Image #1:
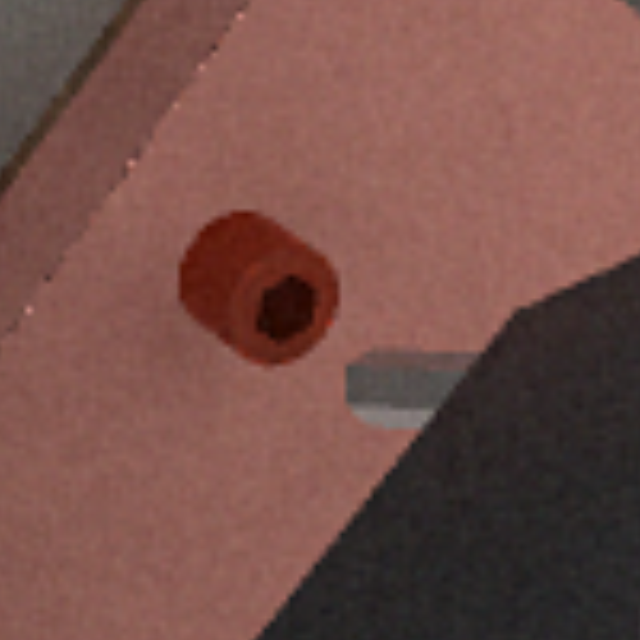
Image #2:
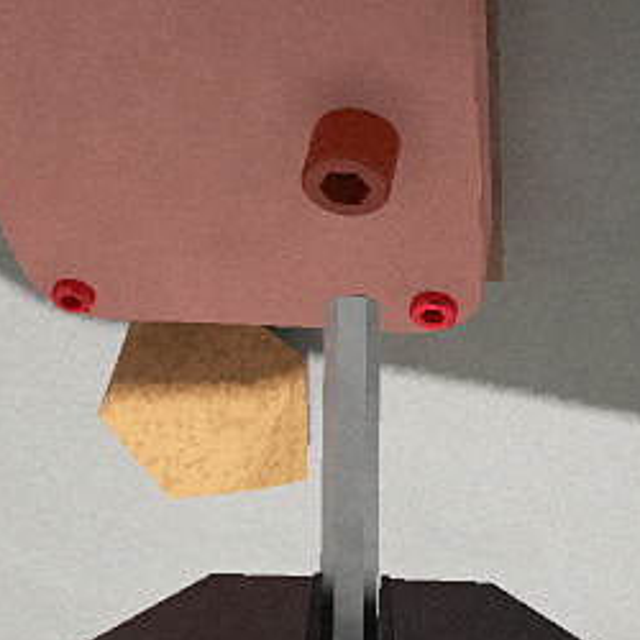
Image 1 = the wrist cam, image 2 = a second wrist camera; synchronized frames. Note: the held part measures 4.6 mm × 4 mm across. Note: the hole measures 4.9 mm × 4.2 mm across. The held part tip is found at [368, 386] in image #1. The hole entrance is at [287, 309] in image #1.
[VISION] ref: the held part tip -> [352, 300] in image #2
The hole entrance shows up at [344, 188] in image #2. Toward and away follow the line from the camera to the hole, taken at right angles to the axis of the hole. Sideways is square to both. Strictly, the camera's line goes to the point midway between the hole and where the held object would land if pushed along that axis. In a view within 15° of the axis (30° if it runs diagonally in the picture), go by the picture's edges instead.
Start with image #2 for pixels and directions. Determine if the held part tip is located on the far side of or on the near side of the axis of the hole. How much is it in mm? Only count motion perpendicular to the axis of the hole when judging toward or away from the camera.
Near side, 1.5 mm
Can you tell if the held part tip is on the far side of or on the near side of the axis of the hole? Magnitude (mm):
Near side, 1.5 mm
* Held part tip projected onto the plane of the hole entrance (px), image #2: [377, 183]
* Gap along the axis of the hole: 13.8 mm
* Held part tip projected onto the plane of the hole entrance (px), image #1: [248, 297]
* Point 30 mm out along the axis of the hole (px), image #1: [573, 512]
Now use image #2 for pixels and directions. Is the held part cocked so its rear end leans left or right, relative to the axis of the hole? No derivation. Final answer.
Right
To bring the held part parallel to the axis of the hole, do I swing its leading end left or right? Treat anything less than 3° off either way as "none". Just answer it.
Right
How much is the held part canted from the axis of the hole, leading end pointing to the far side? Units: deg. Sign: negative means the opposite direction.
-19
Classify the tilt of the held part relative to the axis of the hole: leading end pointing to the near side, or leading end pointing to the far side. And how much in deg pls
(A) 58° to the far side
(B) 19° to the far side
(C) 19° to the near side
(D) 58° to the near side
C
